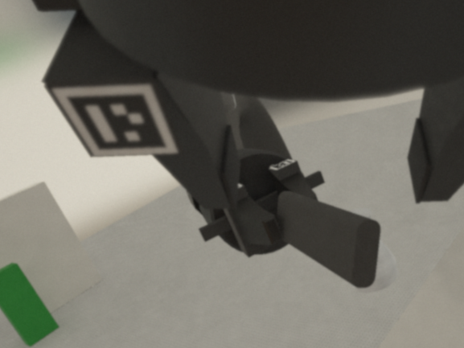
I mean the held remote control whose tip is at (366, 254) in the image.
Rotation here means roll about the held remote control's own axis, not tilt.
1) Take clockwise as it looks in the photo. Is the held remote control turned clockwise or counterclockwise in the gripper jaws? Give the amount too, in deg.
Clockwise, 27°
